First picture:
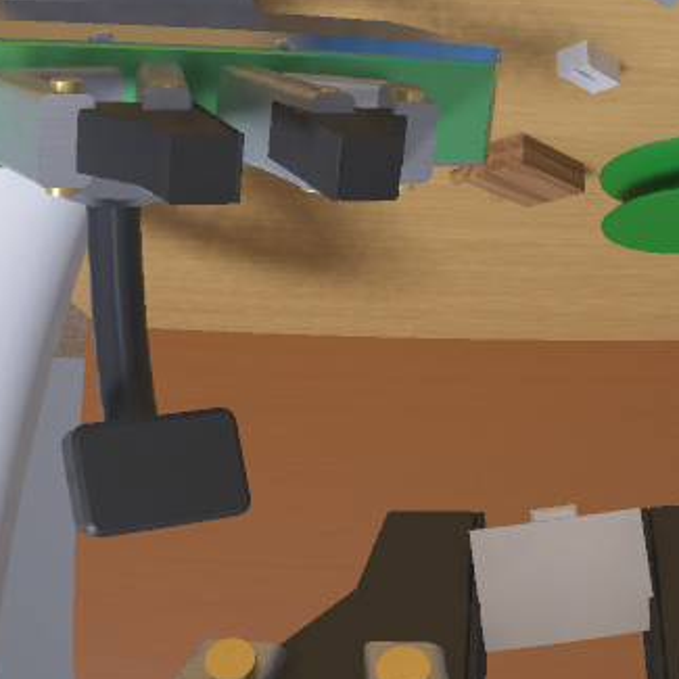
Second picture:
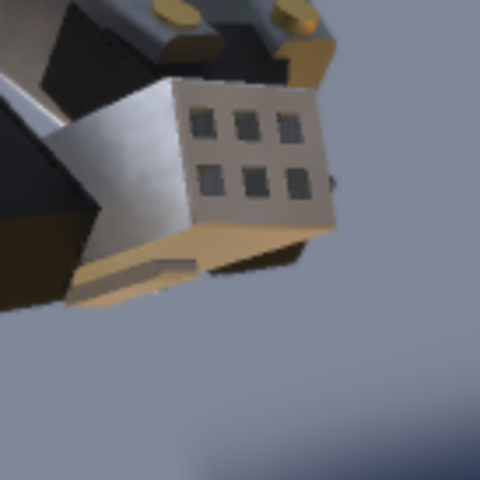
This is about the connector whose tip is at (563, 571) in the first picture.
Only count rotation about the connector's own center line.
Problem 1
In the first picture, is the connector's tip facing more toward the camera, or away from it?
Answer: away
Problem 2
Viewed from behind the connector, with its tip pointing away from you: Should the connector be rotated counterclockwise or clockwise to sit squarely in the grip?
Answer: clockwise
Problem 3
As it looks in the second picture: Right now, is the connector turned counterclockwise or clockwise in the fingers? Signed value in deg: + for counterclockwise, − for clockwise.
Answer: -7
